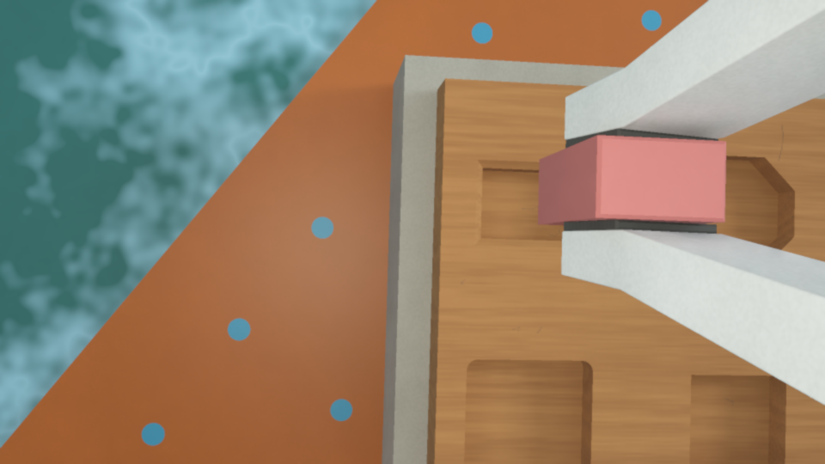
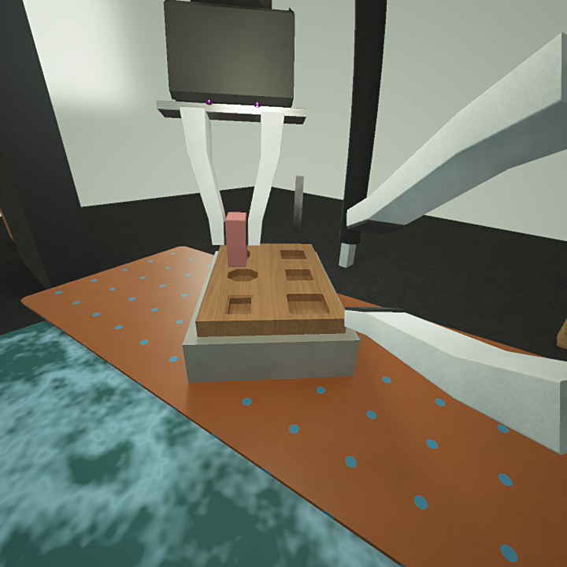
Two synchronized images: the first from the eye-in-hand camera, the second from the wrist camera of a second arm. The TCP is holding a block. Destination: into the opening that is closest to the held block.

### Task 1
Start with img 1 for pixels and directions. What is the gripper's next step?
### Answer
It's lined up and straight, so guide it straight in.
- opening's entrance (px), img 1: (534, 204)
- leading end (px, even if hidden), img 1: (589, 194)
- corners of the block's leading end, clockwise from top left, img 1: (541, 162), (638, 167), (636, 225), (539, 221)
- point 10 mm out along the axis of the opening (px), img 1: (544, 202)
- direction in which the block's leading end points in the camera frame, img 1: [-0.12, 0.02, 0.99]
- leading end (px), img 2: (238, 261)
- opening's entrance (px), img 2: (239, 304)
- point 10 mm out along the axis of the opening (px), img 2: (239, 294)
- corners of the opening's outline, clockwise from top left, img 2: (229, 296), (251, 295), (250, 312), (227, 313)
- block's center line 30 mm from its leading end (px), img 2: (236, 226)
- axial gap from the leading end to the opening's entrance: 40.4 mm
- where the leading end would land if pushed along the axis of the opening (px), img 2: (239, 303)
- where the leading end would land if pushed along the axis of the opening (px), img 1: (540, 204)
